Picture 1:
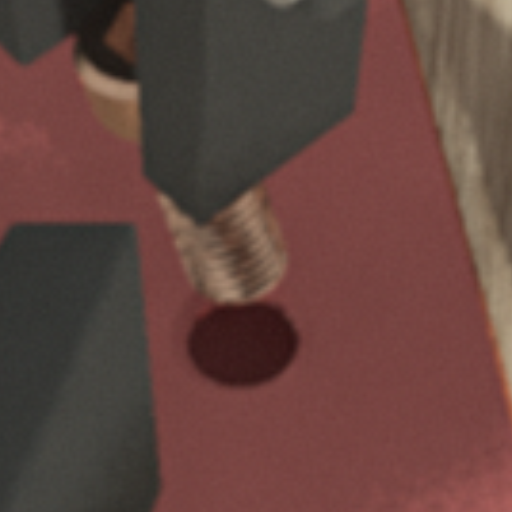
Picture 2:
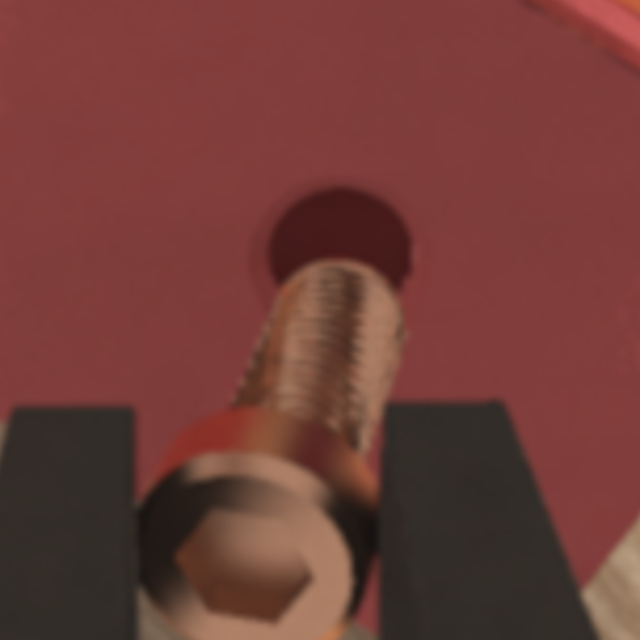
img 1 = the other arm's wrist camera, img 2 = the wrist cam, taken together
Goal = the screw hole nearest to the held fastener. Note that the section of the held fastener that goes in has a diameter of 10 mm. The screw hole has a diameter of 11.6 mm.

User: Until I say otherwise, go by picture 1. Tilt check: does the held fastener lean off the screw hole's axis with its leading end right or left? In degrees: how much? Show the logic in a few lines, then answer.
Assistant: Leading end at (239, 267)
10 mm back along its center line: (216, 203)
If it were straight, that would be at (235, 210)
The difference has a component of 18.2 px left
At about 10.48 px/mm, that's 18.2 / 10.48 = 1.7 mm
Its tail end leans asin(1.7 / 10) = 10° that way, so its leading end points right
Answer: 10 degrees right
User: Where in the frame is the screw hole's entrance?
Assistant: (242, 333)
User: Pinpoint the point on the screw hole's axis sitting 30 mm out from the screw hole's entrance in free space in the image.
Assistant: (229, 162)
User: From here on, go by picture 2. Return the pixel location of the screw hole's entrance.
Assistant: (340, 262)
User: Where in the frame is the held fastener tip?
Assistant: (342, 317)
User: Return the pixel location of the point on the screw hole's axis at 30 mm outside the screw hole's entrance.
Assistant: (347, 428)
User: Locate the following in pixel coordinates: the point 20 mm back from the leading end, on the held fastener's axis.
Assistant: (290, 451)
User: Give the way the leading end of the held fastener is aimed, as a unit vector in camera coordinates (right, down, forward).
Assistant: [0.23, -0.46, 0.86]
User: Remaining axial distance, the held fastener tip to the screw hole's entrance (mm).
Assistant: 11.7 mm
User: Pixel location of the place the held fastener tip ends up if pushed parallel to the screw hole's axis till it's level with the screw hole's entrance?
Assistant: (339, 258)
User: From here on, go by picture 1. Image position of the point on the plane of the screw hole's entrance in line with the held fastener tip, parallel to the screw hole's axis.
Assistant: (244, 331)
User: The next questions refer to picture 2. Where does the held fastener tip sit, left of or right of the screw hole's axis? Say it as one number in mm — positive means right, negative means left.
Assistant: 0.0
